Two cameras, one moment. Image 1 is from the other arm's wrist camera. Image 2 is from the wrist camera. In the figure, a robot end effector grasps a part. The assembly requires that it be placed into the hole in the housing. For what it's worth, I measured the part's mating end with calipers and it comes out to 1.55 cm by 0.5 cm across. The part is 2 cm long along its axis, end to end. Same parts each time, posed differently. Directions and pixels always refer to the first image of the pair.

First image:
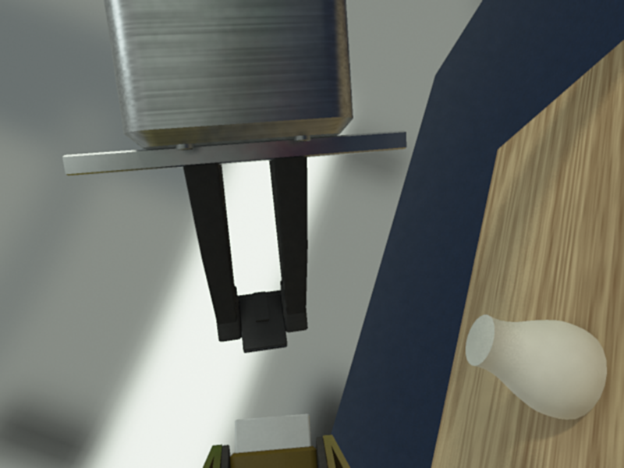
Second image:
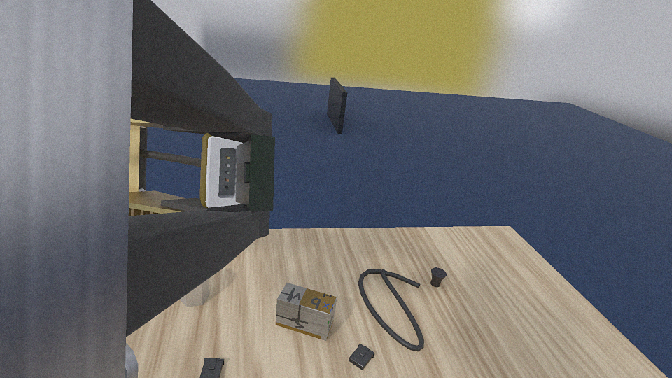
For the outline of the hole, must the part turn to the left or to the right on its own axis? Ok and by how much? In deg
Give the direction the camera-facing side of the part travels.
0°

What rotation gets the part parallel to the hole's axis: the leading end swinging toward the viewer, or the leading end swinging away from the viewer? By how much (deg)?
2° away

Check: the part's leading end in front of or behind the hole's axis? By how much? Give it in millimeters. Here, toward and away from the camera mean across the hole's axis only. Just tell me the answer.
2 mm behind

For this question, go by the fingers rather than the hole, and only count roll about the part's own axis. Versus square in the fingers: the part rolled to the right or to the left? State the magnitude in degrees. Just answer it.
0°

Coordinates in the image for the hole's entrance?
(272, 417)

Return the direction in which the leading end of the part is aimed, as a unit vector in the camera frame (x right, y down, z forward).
[0.16, 0.88, -0.46]

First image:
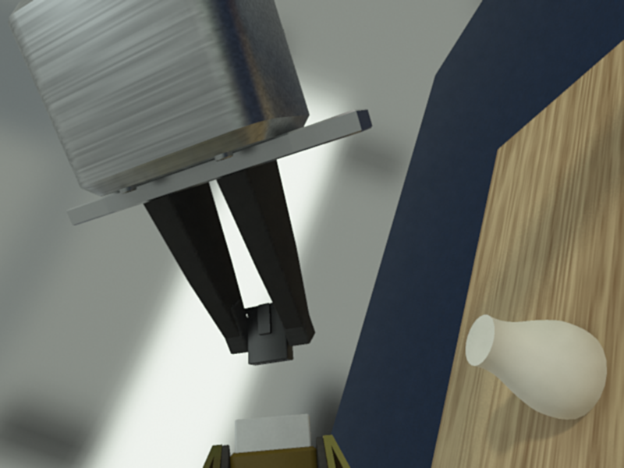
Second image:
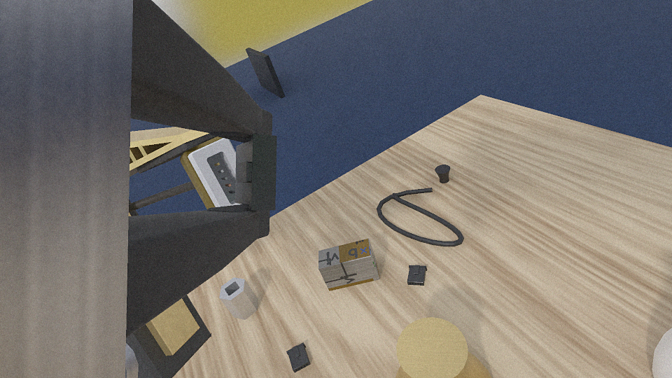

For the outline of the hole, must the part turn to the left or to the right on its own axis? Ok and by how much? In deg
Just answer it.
29° right

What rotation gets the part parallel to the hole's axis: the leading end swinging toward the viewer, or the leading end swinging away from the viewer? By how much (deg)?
0°

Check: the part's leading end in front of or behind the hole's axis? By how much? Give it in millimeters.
2 mm behind

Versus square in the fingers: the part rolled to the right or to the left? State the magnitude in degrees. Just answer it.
0°

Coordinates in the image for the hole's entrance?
(272, 417)

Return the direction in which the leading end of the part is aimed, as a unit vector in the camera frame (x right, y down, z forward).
[0.08, 0.90, -0.43]

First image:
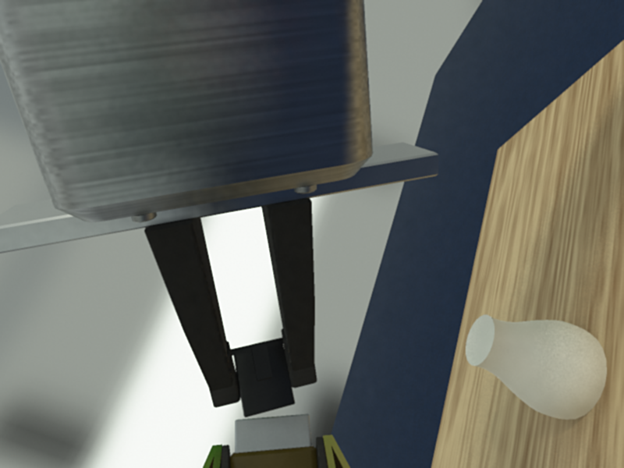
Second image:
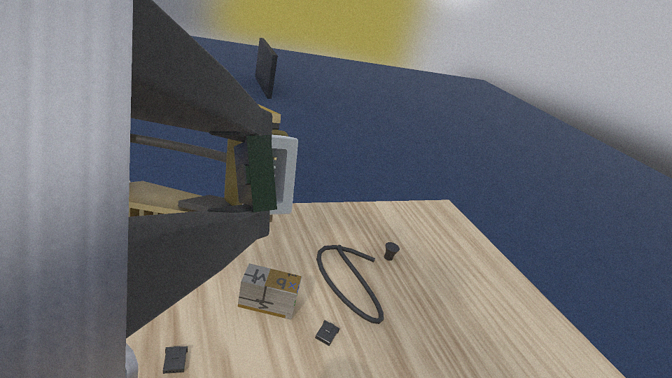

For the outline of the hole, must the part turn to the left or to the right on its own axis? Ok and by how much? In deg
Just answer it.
7° left

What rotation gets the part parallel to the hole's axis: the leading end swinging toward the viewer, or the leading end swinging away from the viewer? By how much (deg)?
9° toward

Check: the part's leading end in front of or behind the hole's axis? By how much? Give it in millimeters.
10 mm in front

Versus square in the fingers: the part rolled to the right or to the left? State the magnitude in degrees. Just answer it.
7° right

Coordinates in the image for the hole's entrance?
(272, 417)

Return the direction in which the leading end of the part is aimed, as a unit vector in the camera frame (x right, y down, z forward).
[0.22, 0.94, -0.26]
